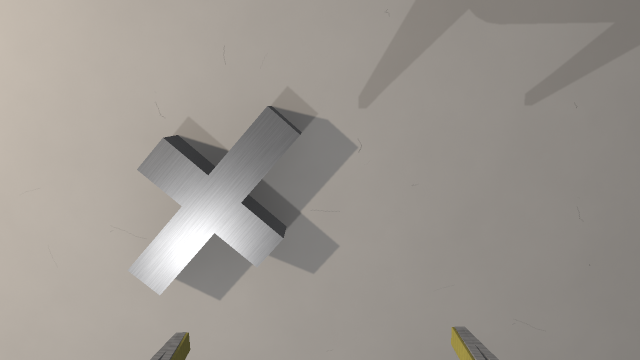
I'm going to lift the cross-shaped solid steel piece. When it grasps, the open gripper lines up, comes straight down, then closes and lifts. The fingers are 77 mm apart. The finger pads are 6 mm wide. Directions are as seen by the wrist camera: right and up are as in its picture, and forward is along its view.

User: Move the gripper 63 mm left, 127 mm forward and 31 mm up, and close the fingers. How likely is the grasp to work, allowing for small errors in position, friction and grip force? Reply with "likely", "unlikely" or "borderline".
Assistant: likely

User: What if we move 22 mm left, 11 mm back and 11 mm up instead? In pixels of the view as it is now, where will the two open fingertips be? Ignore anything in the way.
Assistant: (93, 314) and (381, 308)

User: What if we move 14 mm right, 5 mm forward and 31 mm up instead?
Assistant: (240, 233) and (490, 229)

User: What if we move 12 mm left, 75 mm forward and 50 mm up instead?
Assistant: (216, 173) and (375, 170)

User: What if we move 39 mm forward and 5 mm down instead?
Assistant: (222, 313) and (418, 309)

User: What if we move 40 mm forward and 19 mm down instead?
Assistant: (222, 347) and (418, 343)
